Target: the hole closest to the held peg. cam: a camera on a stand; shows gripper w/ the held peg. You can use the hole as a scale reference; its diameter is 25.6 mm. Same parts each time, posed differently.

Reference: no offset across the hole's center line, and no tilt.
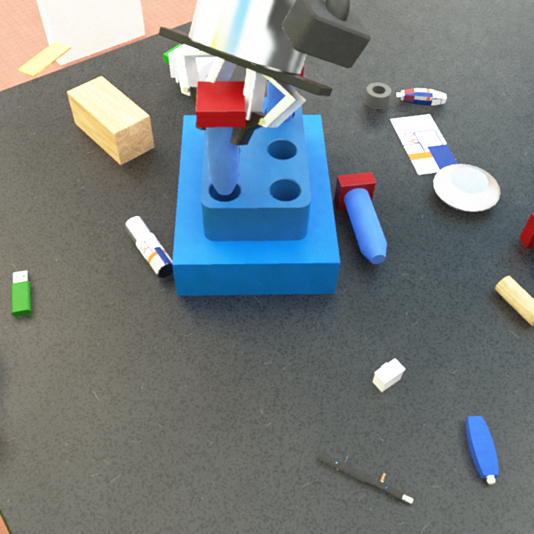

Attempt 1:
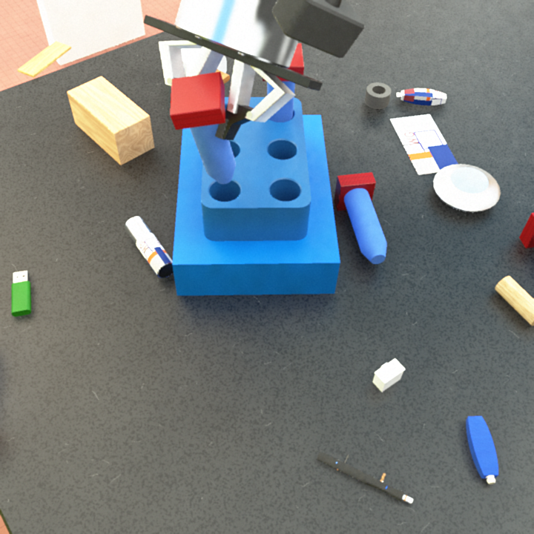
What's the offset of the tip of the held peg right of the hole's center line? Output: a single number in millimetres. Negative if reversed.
0.1
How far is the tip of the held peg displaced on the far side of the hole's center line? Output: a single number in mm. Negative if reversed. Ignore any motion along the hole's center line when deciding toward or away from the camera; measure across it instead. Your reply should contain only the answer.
-2.7
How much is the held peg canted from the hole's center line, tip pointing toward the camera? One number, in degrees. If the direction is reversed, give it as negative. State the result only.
-8
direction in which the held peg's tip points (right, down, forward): [0.15, 0.49, 0.86]

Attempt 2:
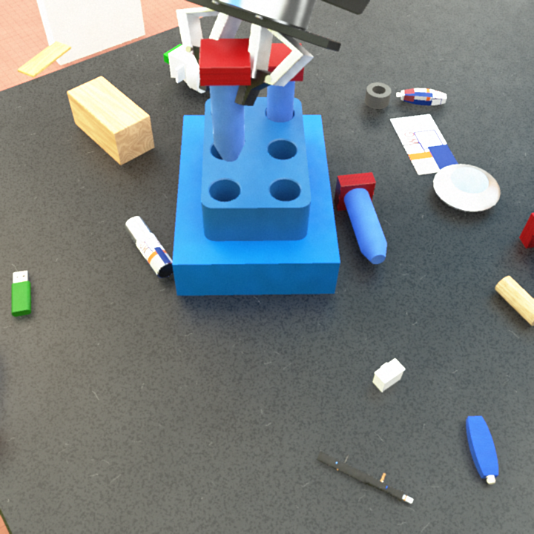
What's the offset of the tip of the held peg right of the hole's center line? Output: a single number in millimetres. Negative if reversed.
5.1
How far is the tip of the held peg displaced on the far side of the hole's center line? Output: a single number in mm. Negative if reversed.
7.6
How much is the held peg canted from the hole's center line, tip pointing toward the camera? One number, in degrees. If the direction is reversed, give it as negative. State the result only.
0
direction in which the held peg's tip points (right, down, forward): [-0.01, 0.62, 0.78]

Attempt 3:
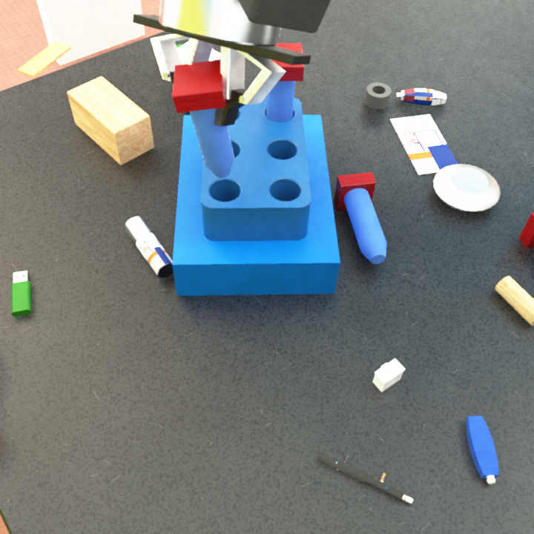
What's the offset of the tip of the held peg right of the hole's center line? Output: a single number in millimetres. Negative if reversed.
-1.2
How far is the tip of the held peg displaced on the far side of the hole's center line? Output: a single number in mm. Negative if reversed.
3.8
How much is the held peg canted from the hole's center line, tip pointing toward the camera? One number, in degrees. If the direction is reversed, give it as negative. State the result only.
-2
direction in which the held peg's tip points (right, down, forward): [0.13, 0.58, 0.81]

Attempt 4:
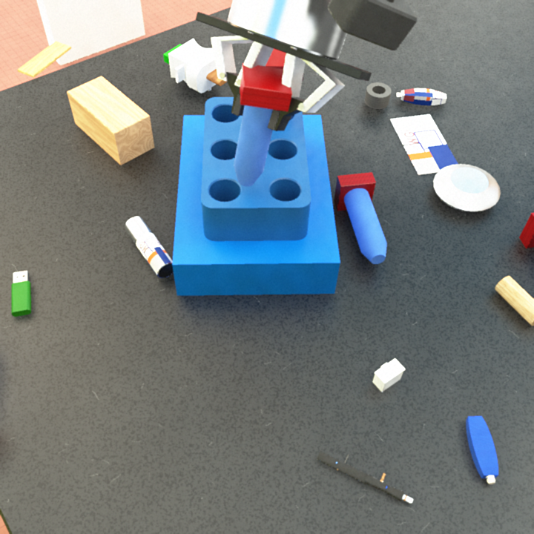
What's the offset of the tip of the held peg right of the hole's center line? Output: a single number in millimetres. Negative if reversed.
17.0
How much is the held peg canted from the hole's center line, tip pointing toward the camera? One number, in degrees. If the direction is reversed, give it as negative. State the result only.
7
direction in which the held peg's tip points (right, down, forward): [-0.19, 0.70, 0.69]

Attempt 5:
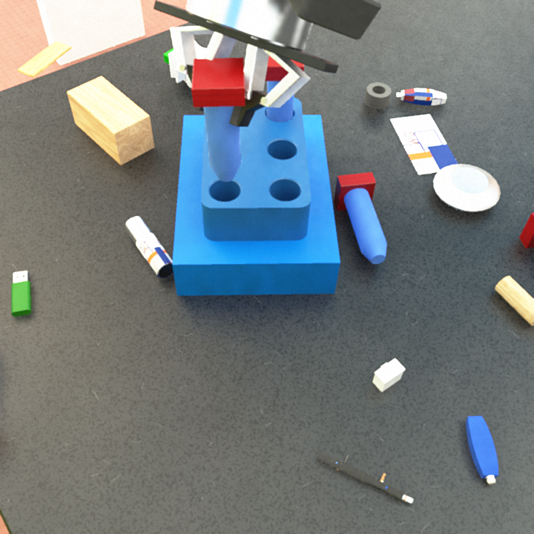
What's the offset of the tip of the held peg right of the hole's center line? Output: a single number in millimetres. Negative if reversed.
1.6
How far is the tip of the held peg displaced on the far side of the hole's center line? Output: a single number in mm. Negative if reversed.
-11.7
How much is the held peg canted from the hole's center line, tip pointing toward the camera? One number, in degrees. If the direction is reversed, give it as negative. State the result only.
1
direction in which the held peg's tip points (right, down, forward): [0.01, 0.62, 0.78]
